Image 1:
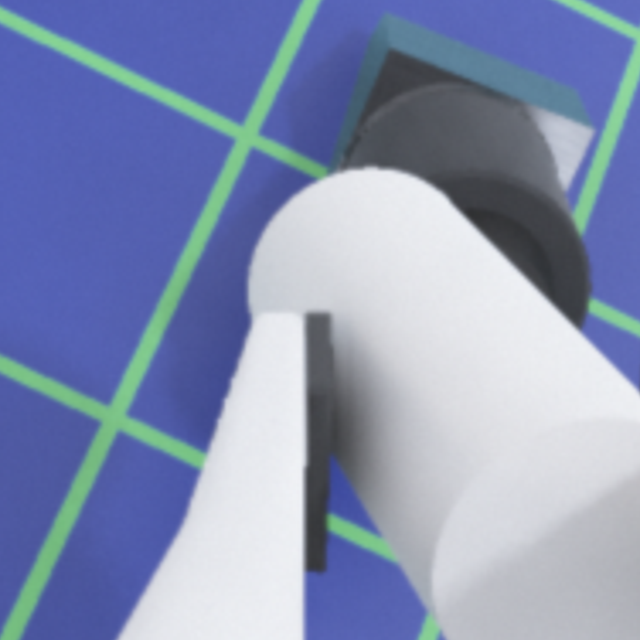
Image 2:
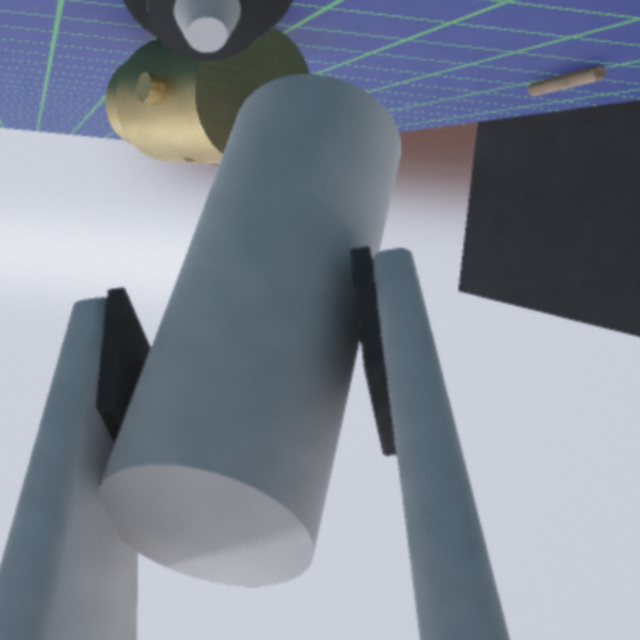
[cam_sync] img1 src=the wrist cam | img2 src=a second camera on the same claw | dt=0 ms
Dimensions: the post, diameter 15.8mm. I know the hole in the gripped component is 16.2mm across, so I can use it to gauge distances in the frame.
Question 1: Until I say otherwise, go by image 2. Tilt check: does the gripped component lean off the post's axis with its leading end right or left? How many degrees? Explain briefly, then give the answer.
Leading end at (317, 140)
50 mm back along its center line: (204, 525)
If it were straight, that would be at (353, 531)
The difference has a component of 149.3 px left
At about 12.19 px/mm, that's 149.3 / 12.19 = 12.2 mm
Its rear end leans asin(12.2 / 50) = 14° that way, so its leading end points right
Final answer: right, 14 deg
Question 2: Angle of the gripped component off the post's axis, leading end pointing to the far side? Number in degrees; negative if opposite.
-1
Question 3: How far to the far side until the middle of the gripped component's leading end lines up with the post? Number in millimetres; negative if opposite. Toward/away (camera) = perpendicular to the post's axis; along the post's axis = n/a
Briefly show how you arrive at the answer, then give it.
Image 2: leading end at (317, 140), post at (206, 35)
Image 1: leading end at (361, 279), post at (477, 337)
Let g be the gap along the axis, d the offset away from image 2's camera, and s the offset to the right in image 2
s ≈ 12.0 mm
In image 2 it looks 11.4 mm out along the axis: 0.55 g + 0.83 d - 0.07 s = 11.4
In image 1 it looks -6.4 mm out along the axis: 0.35 g - 0.86 d - 0.38 s = -6.4
Solving: g = 11.8 mm, d = 6.9 mm
Final answer: -6.9
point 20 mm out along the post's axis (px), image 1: (495, 426)
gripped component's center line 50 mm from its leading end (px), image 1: (581, 559)
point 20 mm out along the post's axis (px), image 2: (204, 144)
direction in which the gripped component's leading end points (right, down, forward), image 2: [0.27, -0.74, 0.62]
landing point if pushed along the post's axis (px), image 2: (311, 79)
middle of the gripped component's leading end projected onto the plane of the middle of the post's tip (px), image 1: (358, 235)
